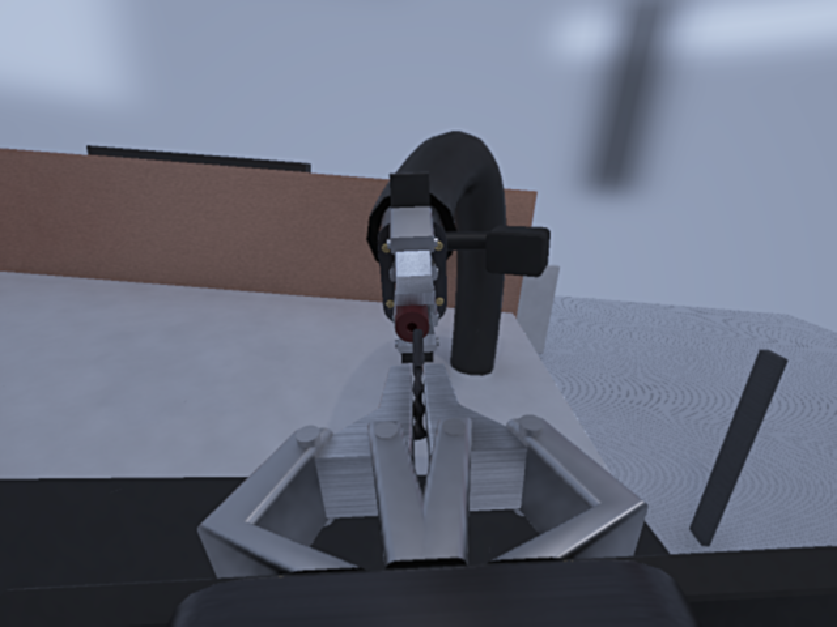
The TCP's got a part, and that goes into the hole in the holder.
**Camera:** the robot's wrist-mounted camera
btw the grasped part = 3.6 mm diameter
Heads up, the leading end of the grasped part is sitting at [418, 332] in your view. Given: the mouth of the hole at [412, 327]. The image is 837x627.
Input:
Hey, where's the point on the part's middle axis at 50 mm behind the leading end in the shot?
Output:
[419, 437]
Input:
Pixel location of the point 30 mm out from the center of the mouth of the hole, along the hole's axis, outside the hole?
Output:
[413, 366]
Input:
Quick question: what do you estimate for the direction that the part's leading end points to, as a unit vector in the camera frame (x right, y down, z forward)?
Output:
[-0.01, -0.44, 0.90]
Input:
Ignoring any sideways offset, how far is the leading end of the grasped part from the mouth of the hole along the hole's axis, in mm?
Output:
29.7 mm
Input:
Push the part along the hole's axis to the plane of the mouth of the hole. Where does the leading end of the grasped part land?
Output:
[416, 298]
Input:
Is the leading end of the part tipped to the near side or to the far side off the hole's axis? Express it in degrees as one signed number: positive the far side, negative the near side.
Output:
-0.6
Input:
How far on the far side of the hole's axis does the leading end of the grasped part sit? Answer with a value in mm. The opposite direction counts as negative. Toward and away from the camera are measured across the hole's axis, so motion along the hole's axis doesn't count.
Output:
-13.3
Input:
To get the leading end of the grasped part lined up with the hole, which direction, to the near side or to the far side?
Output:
Far side
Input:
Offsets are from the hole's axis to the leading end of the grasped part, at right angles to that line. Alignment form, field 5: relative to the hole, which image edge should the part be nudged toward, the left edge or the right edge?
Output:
Left edge
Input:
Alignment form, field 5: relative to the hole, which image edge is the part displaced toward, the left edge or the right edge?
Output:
Right edge
